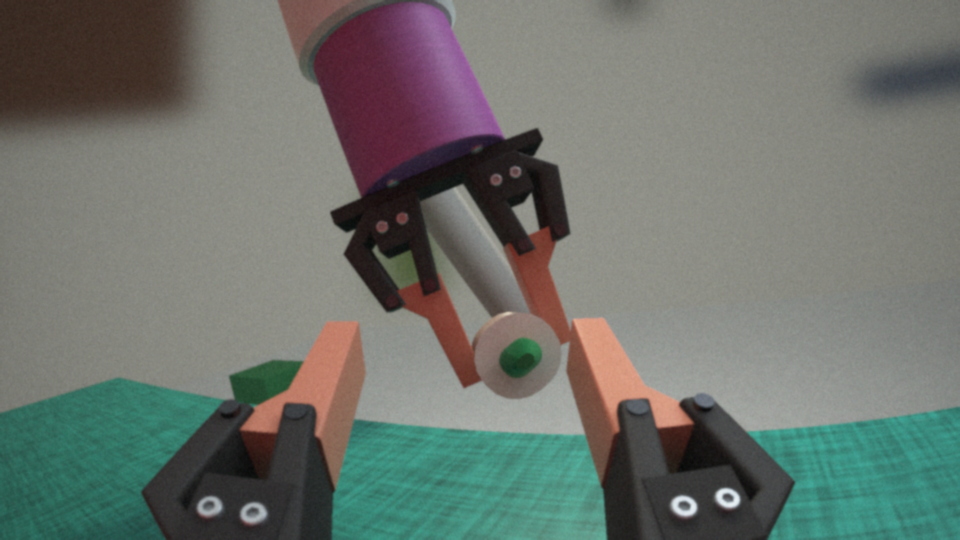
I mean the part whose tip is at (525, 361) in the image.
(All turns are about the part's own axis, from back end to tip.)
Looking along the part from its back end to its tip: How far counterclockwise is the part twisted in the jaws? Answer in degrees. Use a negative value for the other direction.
-17

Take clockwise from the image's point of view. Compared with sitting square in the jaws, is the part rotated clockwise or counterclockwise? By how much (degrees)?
counterclockwise, 17°

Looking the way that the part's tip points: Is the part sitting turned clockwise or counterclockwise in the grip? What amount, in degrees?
clockwise, 17°

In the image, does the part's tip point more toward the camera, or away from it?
toward
